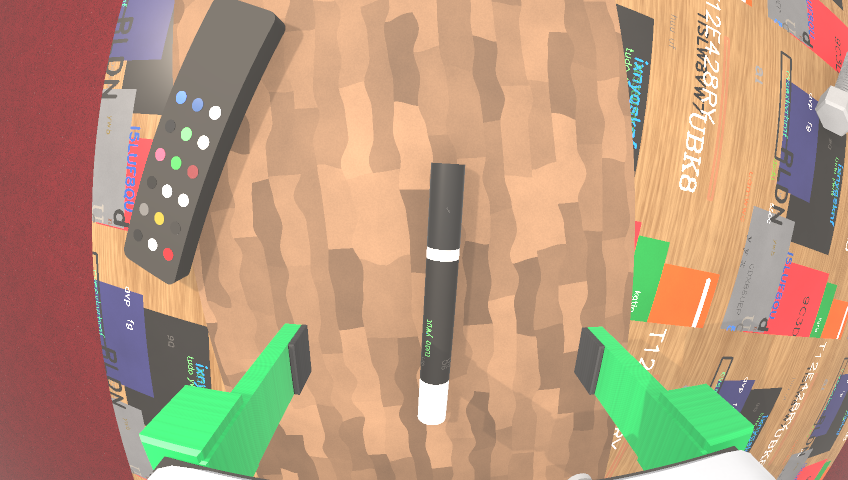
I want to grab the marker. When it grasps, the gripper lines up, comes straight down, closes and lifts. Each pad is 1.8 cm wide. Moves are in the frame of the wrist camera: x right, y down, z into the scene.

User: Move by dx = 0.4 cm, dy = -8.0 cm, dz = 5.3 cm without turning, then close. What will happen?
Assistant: It's held firmly, and lifts cleanly.

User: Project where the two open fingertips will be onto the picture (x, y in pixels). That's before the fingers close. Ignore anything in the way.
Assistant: (349, 150) and (545, 156)

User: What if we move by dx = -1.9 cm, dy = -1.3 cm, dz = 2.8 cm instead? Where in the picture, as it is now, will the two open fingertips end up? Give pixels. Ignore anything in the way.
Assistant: (284, 297) and (511, 303)

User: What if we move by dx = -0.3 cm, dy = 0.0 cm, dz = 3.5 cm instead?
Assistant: (326, 326) and (543, 329)

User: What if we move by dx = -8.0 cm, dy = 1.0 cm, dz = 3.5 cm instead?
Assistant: (180, 336) and (367, 353)
